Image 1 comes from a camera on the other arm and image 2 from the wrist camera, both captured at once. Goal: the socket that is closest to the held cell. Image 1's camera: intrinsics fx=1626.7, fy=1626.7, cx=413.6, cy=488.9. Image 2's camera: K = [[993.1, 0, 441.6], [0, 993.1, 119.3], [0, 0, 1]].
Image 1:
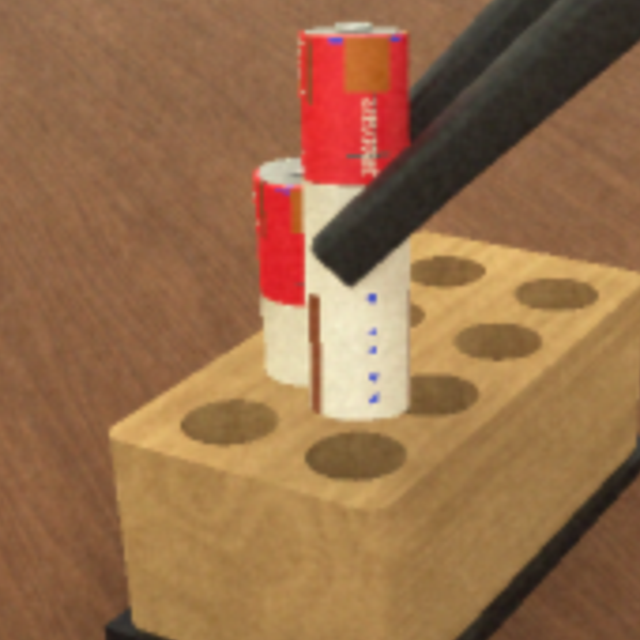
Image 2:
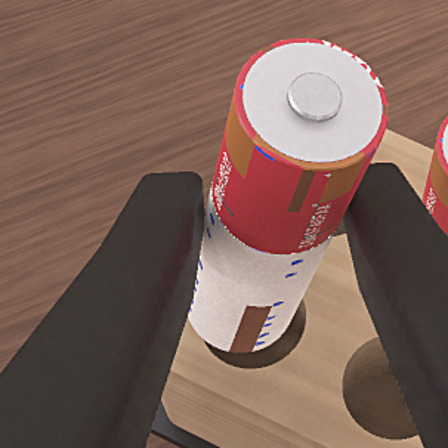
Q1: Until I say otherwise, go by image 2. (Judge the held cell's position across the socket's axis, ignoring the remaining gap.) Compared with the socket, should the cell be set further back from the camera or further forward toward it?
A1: Further back
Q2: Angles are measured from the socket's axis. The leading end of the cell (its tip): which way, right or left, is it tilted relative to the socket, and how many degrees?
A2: Left, 10°
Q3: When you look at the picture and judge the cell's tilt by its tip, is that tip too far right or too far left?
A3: The tip is too far left.
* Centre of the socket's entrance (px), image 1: [356, 455]
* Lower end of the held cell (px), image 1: [359, 406]
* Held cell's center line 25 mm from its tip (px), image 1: [357, 269]
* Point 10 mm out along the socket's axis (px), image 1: [354, 407]
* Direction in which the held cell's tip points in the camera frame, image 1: [0.00, 0.94, 0.34]
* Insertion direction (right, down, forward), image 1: [0.02, 0.87, 0.50]
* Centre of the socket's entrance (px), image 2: [253, 317]
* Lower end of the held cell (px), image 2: [240, 301]
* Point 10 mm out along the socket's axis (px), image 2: [251, 296]
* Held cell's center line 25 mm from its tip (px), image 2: [262, 240]
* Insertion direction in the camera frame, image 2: [-0.13, 0.52, 0.84]
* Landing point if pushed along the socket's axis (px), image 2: [243, 323]
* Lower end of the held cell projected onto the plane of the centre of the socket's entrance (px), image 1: [361, 460]
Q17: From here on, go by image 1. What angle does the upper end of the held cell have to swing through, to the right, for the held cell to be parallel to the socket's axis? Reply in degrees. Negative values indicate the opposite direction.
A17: -1
